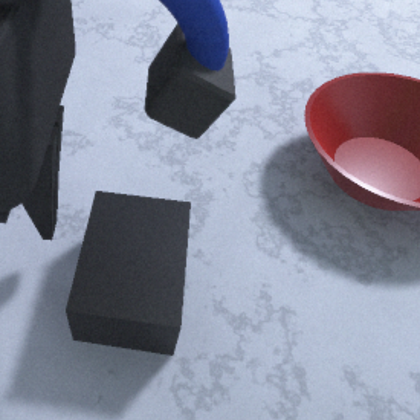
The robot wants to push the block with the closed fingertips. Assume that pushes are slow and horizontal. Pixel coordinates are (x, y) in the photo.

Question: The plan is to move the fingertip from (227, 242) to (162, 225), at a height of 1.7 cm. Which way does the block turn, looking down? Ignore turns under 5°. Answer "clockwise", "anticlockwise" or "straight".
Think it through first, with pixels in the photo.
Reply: In the photo, it goes mostly left.
The center of mass is at (133, 270).
The push's line passes above the center of mass.
Pushing left, above the center of mass, turns it counterclockwise.
Answer: anticlockwise
